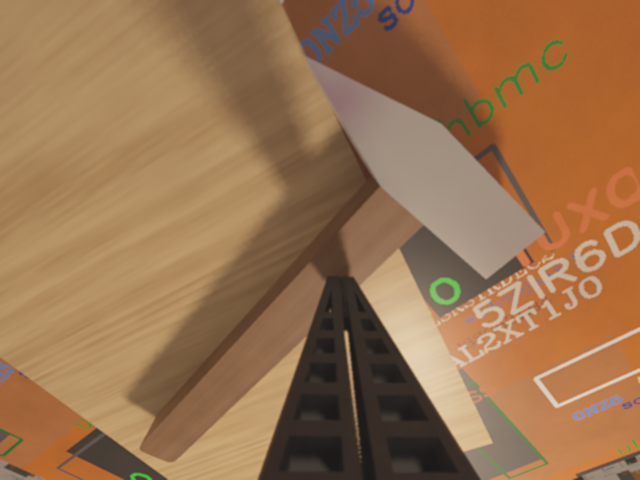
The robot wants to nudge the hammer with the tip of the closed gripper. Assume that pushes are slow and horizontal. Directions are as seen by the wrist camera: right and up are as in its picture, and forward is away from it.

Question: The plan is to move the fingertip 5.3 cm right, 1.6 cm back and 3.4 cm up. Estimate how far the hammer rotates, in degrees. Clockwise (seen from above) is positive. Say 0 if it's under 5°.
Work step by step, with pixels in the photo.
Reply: The push goes from (340, 283) to (474, 203).
In the photo, it goes mostly right.
The center of mass is at (402, 206). Projected to the push's height, it's at (409, 213).
The push's line passes below the center of mass.
Pushing right, below the center of mass, turns it counterclockwise.
Answer: -19
